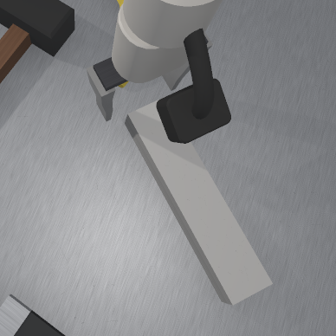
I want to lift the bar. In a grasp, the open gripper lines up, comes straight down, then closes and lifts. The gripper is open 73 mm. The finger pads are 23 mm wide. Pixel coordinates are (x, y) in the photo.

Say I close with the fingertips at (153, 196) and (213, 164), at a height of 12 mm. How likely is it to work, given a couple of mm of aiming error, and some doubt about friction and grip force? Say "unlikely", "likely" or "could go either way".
likely
